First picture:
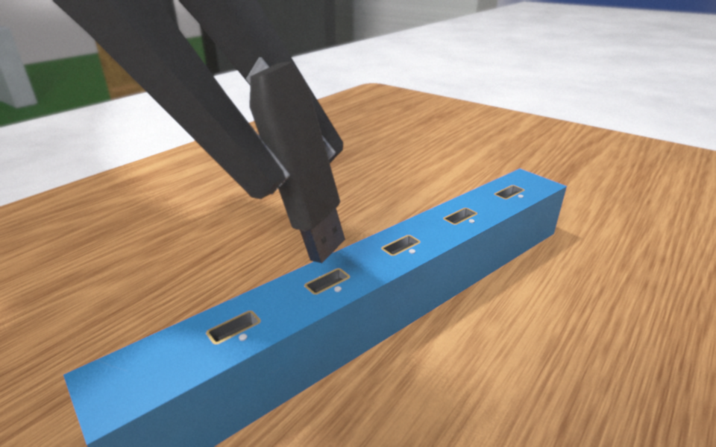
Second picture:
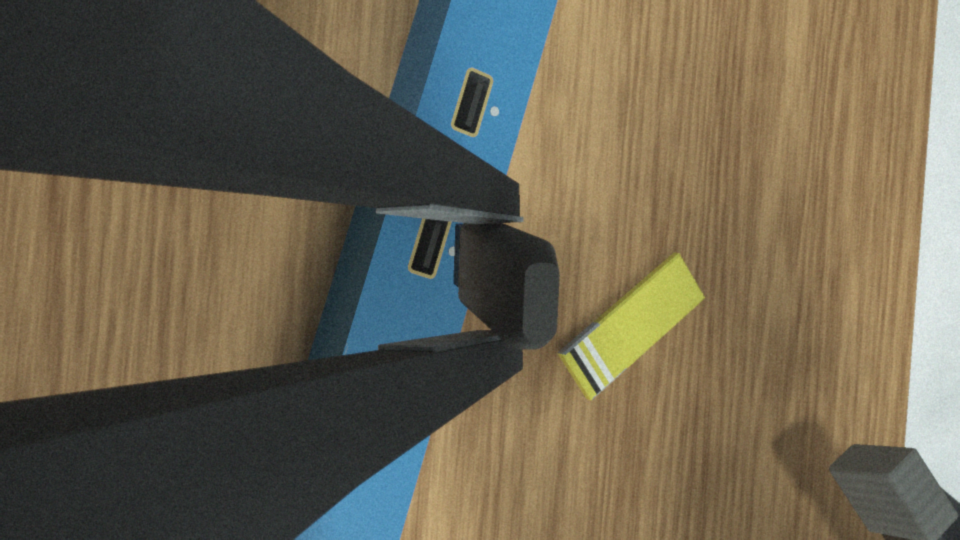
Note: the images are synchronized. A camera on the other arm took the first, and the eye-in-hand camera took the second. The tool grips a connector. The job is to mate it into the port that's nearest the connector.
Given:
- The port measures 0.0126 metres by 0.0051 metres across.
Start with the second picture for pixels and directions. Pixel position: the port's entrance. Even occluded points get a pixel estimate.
(429, 243)

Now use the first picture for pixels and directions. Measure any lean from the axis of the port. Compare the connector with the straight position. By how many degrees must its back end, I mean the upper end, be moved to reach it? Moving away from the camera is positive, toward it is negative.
-2°

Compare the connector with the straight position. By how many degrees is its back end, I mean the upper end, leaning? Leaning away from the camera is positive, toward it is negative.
+2°

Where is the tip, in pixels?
(328, 250)

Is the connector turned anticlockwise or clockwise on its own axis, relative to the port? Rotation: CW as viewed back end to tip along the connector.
Anticlockwise

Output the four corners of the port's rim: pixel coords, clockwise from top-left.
(305, 285), (338, 269), (348, 277), (315, 293)

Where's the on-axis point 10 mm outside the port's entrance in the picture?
(326, 254)

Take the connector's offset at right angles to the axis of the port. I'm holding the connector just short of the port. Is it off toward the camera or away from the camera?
It's off toward the camera.

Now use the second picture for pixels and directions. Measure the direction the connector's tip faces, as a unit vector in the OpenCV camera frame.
[-0.22, -0.14, 0.97]

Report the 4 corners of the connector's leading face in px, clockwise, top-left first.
(455, 223), (477, 223), (475, 284), (453, 284)

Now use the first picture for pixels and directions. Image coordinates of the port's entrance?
(327, 281)

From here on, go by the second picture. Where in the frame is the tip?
(465, 253)

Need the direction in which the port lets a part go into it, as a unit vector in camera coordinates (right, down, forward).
[-0.41, -0.02, 0.91]

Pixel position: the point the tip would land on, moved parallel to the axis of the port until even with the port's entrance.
(439, 252)

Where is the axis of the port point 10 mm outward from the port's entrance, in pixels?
(448, 243)

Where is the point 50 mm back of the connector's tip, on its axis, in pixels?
(537, 299)

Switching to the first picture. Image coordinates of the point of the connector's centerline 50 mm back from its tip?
(273, 77)

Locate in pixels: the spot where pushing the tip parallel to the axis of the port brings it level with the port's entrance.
(329, 286)

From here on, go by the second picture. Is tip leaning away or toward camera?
away

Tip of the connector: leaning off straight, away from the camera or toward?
Away
